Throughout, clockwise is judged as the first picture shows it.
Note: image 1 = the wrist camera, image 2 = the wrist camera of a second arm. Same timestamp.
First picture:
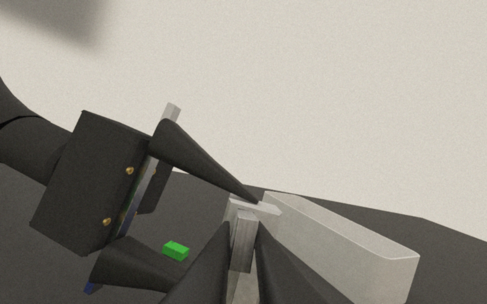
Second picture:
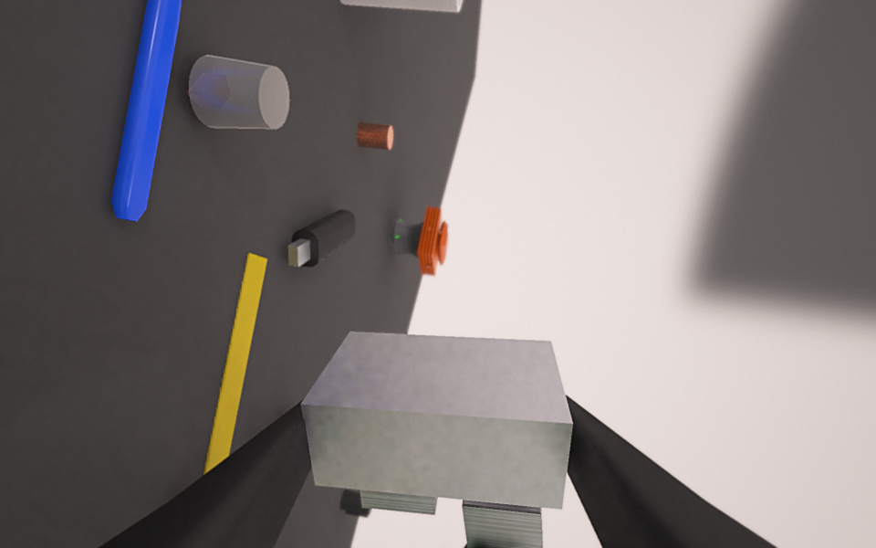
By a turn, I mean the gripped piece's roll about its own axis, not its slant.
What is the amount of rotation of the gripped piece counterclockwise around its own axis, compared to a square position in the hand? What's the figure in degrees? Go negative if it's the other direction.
-11
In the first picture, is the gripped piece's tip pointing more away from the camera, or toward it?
away
